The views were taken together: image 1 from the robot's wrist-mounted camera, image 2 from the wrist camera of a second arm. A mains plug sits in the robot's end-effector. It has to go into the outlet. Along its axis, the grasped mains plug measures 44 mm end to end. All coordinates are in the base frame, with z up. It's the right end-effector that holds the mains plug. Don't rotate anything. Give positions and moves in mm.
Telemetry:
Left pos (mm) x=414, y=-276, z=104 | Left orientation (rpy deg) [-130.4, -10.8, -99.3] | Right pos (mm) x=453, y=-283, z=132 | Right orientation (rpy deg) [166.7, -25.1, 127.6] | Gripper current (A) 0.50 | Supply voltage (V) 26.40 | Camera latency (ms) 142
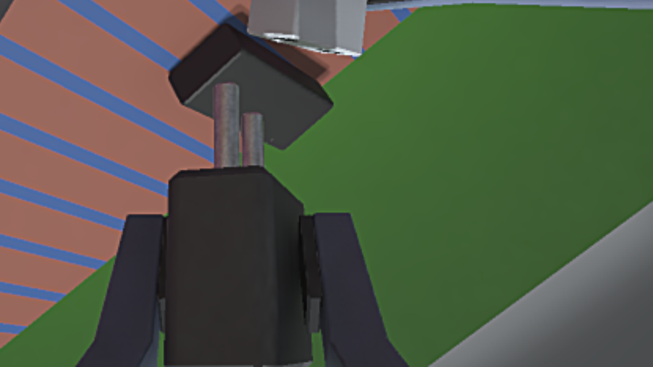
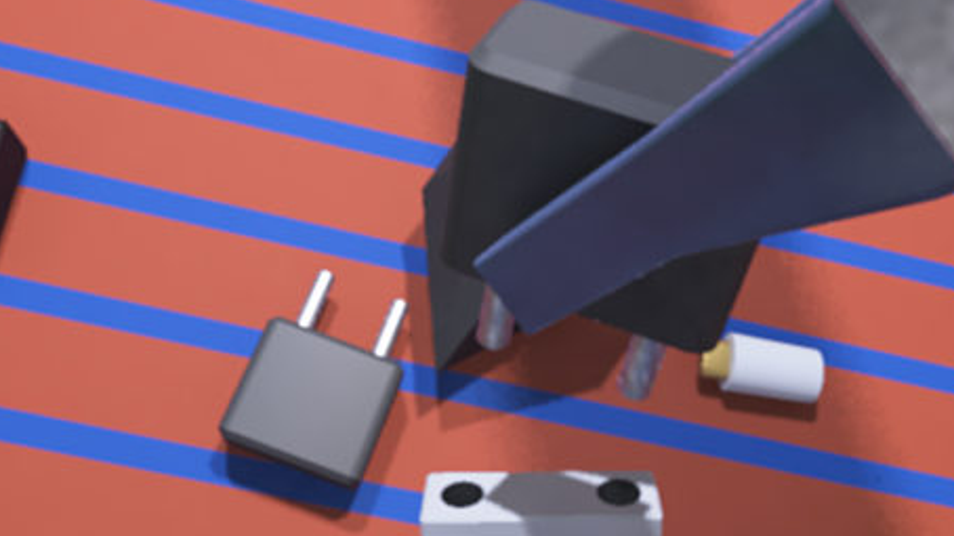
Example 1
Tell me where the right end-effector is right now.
x=453, y=-283, z=132

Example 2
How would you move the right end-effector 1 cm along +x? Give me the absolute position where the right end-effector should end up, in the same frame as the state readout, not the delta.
x=463, y=-283, z=132
